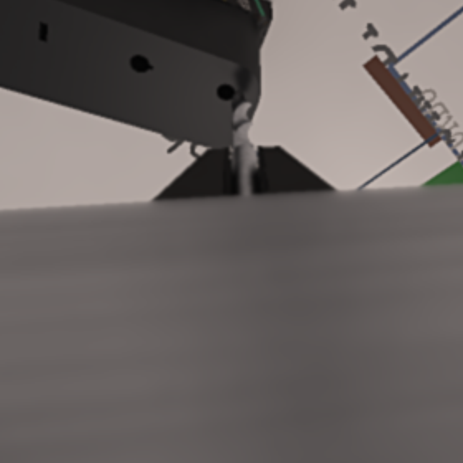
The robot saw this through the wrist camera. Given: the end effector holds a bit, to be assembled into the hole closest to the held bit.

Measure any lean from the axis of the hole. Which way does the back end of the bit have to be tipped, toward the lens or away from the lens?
Away from the lens

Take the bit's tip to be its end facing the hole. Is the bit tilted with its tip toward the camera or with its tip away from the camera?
It's tilted 11° with its tip away from the camera.

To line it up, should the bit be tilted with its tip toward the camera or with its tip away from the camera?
Tilt it 11° with its tip toward the camera.

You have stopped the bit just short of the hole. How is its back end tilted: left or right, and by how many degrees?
Right, 2°

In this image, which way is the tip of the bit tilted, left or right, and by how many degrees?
Left, 2 degrees

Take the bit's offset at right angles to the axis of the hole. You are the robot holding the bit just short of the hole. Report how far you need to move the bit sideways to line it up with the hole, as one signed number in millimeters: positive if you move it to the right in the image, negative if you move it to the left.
-4.4 mm

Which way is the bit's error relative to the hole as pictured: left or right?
Right
